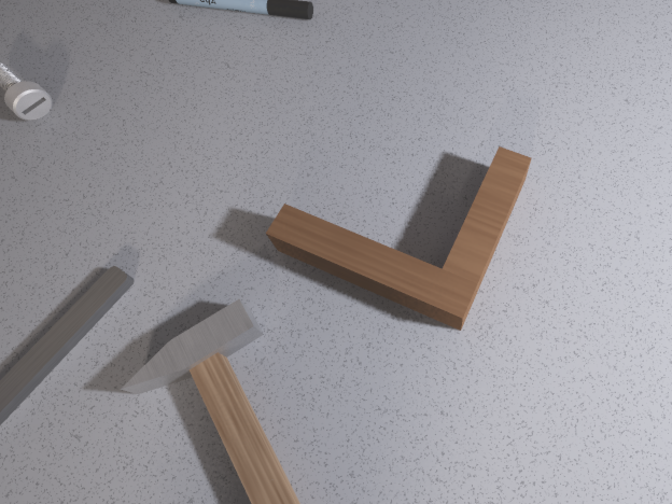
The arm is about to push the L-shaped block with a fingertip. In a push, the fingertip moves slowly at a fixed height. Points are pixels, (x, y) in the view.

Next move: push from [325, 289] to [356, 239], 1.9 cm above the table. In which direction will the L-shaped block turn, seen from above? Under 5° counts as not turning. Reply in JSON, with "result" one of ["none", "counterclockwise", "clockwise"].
{"result": "clockwise"}
